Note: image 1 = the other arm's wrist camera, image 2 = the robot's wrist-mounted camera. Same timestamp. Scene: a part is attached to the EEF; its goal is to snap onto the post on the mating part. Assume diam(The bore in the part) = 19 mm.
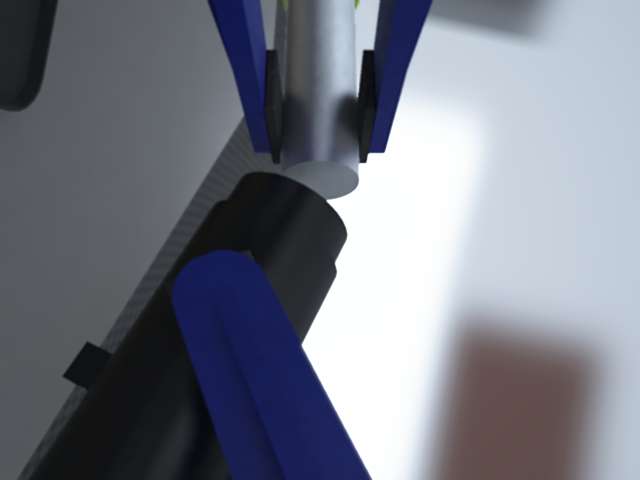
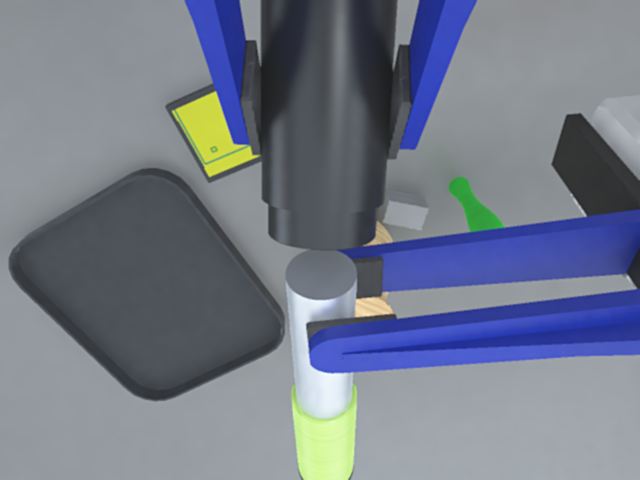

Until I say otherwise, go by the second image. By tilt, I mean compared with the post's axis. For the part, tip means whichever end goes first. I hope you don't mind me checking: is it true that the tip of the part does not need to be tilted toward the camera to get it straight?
Yes
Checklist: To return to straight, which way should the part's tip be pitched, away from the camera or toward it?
The tip should be pitched 26° away from the camera.
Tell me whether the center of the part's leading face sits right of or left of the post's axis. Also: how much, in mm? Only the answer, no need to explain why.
0 mm
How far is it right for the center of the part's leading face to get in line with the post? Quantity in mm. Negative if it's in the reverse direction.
0
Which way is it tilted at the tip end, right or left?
left
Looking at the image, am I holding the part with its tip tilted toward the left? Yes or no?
Yes
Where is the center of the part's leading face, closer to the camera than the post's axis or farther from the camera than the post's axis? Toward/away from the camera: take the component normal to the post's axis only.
Farther
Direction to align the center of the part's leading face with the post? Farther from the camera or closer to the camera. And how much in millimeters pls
6 mm closer
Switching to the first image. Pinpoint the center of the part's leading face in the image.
[292, 212]
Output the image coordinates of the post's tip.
[319, 182]
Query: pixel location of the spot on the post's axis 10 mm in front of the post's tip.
[319, 223]
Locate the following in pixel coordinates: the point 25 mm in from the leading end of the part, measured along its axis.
[233, 313]
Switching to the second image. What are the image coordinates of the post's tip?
[321, 273]
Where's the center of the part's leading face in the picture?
[321, 233]
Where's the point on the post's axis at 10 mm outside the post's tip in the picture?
[320, 243]
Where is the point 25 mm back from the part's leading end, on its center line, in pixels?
[325, 128]
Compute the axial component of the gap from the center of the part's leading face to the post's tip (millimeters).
8
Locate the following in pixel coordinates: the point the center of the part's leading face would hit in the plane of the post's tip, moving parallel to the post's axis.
[322, 256]
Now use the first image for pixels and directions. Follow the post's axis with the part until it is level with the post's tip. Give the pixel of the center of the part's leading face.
[293, 180]
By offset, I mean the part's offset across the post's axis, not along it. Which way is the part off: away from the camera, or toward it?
toward
